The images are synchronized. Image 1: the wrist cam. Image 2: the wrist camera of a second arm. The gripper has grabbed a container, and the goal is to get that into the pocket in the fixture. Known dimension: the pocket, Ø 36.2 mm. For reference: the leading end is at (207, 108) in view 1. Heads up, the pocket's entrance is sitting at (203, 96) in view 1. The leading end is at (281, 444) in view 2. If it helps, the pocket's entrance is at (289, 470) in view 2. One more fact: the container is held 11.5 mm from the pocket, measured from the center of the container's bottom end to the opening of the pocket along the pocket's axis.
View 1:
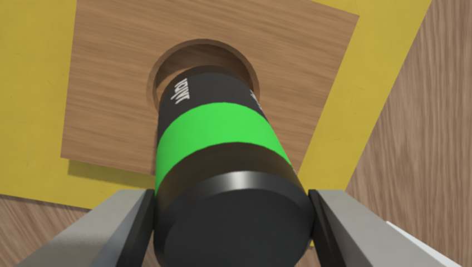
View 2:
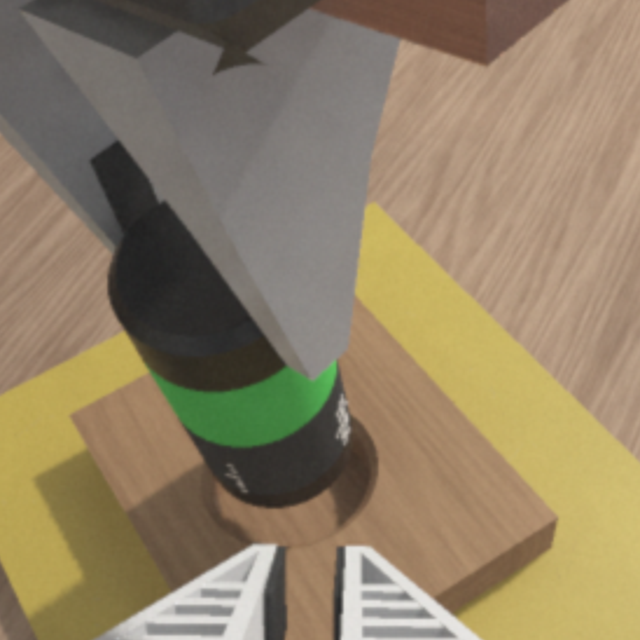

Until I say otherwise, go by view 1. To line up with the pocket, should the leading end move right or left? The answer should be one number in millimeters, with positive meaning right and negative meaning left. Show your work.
Leading end at (207, 108), pocket at (203, 96)
Gap along the axis ≈ 11.5 mm
Pushed straight in, it lands at (206, 98)
Its miss has a component of 2.8 px right
Scale that way ≈ 2.83 px/mm
Offset = 2.8 / 2.83 = 1.0 mm
Answer: -1.0

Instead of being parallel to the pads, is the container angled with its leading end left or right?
left

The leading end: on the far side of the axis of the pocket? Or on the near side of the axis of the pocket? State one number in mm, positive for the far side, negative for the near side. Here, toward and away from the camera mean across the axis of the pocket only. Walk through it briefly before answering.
View 1: leading end at (207, 108), pocket at (203, 96)
View 2: leading end at (281, 444), pocket at (289, 470)
Let g be the gap along the axis, d the offset away from view 1's camera, and s the offset to the right in view 1
s ≈ 1.0 mm
In view 1 it looks 4.0 mm out along the axis: 0.3 g + 0.95 d - 0.01 s = 4.0
In view 2 it looks 5.6 mm out along the axis: 0.57 g - 0.44 d - 0.69 s = 5.6
Solving: g = 11.5 mm, d = 0.6 mm
Answer: 0.6

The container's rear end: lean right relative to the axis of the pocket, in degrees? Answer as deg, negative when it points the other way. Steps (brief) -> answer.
Leading end at (207, 108)
50 mm back along its center line: (231, 213)
If it were straight, that would be at (211, 193)
The difference has a component of 18.9 px right
At about 4.95 px/mm, that's 18.9 / 4.95 = 3.8 mm
Its rear end leans asin(3.8 / 50) = 4° that way, so its leading end points left
Answer: 4

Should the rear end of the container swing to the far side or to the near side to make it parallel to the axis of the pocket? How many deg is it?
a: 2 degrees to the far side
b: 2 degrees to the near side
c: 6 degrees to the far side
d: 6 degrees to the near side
d

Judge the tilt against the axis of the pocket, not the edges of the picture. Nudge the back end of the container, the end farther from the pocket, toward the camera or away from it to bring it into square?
Toward the camera

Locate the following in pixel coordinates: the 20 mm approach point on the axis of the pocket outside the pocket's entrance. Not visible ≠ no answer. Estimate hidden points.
(204, 116)

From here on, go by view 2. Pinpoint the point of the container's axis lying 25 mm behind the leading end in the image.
(255, 381)

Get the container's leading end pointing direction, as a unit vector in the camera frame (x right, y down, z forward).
[0.10, 0.38, 0.92]

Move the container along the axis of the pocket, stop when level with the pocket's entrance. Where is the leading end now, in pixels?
(290, 474)
